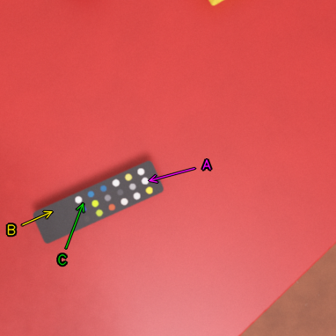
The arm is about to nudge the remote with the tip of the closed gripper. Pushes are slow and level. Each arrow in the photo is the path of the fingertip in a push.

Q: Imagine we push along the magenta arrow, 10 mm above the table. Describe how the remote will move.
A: It slides along with almost no turn.
